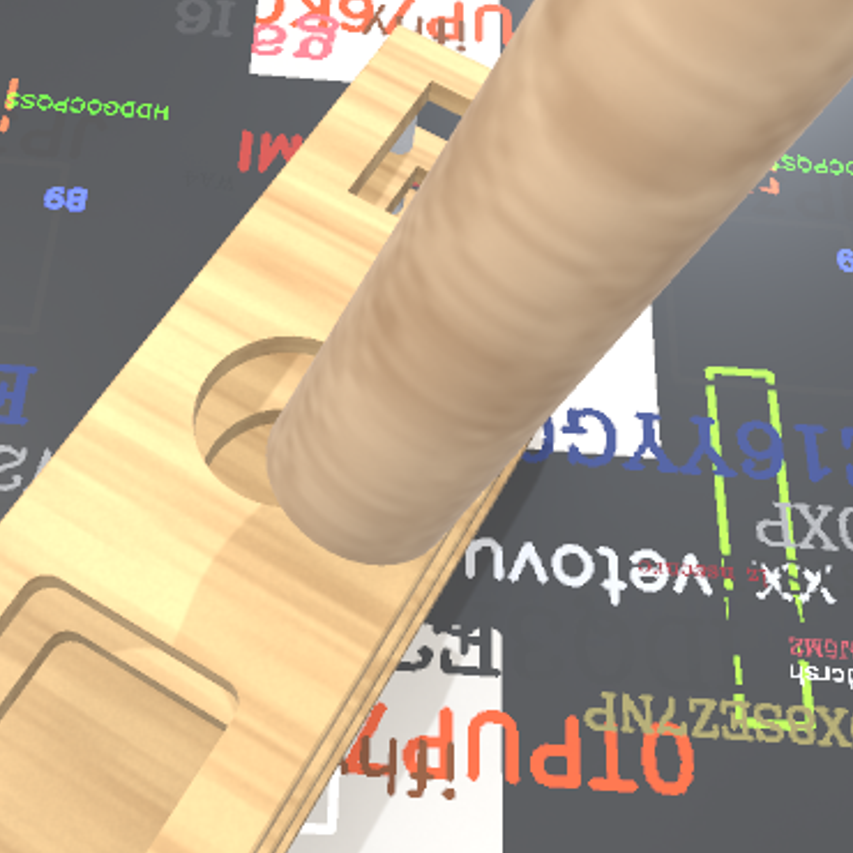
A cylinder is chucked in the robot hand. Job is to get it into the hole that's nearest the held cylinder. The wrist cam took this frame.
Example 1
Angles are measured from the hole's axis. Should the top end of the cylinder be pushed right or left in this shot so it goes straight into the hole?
Left.
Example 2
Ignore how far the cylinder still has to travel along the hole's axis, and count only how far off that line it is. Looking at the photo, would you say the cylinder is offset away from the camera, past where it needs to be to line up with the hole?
No
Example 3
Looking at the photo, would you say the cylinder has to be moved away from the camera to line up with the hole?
Yes
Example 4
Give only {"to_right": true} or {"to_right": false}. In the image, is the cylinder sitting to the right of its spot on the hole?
{"to_right": true}
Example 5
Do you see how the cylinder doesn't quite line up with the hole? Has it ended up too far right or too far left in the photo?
It's ended up too far right.
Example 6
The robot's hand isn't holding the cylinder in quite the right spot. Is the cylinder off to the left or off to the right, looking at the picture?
It's off to the right.
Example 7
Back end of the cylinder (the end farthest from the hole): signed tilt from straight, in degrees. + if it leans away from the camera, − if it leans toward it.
9°
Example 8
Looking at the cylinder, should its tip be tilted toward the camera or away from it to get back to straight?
away
